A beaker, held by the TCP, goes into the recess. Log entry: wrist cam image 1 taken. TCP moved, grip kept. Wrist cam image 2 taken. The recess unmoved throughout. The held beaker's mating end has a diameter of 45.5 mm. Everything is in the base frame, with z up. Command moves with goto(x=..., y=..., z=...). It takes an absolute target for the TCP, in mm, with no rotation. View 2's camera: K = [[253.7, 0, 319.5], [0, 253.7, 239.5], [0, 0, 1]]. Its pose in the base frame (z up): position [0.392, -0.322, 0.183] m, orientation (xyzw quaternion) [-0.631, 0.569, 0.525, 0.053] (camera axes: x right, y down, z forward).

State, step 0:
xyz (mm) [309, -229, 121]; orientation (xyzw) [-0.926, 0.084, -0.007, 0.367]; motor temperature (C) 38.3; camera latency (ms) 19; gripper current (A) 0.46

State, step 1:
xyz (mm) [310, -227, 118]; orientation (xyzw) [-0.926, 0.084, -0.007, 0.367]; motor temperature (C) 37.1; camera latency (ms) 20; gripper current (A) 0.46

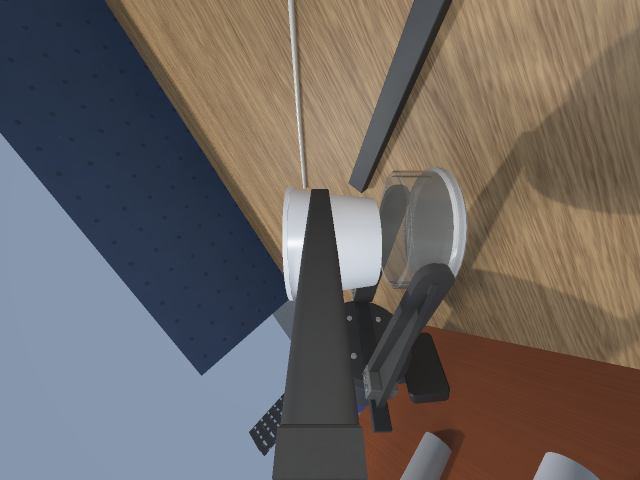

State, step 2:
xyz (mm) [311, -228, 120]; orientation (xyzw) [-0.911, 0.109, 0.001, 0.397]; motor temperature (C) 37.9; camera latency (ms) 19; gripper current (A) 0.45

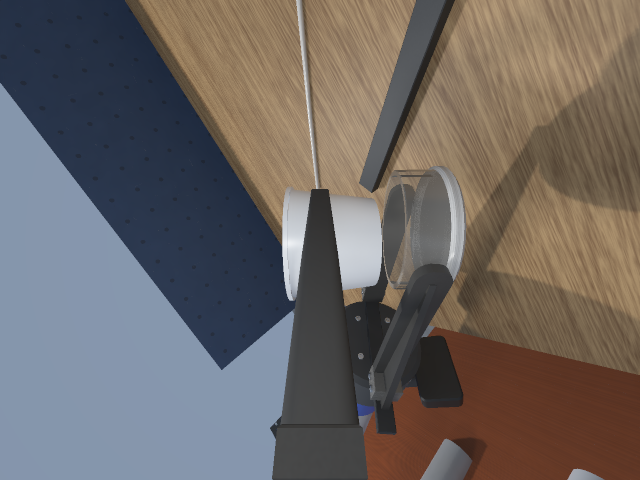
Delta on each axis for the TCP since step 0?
[2, 1, -1]

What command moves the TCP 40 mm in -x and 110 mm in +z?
goto(x=271, y=-228, z=230)
